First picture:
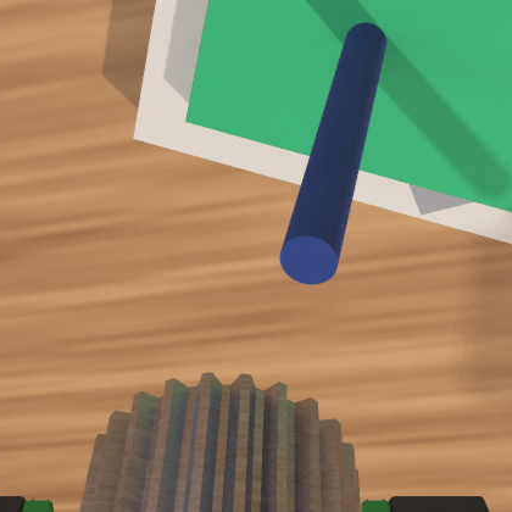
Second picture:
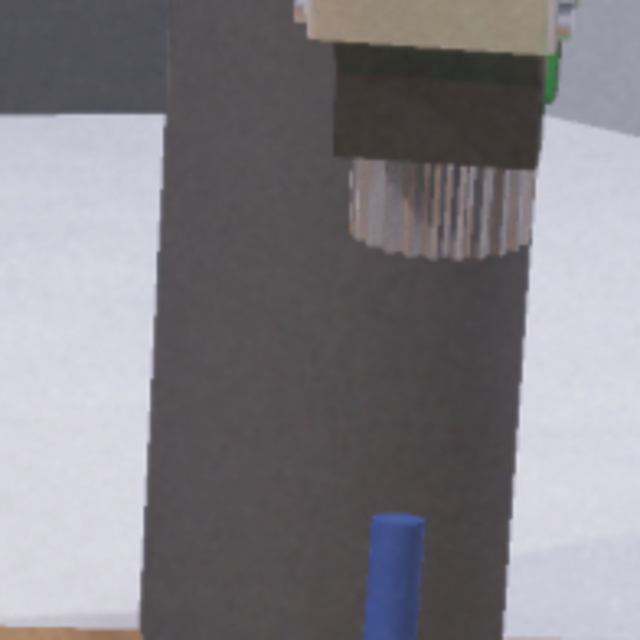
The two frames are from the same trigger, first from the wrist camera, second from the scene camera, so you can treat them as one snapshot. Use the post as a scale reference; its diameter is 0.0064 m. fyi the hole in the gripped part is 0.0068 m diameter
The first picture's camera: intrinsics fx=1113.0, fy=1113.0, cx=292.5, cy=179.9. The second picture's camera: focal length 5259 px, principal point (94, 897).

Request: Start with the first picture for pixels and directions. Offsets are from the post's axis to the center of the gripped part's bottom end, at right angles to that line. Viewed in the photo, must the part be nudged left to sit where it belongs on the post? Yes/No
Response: No
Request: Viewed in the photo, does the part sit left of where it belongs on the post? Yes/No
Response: Yes
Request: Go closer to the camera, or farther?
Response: Farther.
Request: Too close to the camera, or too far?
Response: Too close.
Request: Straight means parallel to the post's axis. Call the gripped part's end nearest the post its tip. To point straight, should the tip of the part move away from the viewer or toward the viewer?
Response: toward
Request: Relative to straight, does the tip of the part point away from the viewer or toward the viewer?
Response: away
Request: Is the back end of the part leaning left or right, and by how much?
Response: Right, 9.0°
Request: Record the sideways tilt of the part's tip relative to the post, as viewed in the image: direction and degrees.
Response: Left, 9.0°
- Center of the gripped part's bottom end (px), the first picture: (224, 475)
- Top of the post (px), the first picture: (308, 260)
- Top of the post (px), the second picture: (398, 518)
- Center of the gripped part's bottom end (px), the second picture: (439, 232)
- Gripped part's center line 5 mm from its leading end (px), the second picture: (441, 192)
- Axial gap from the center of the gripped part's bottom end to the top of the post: 35 mm
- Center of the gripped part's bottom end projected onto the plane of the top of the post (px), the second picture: (420, 517)
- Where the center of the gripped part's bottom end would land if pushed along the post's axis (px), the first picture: (293, 239)
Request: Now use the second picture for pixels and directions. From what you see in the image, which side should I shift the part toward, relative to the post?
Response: The left
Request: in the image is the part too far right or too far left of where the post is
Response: too far right
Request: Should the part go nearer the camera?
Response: Yes
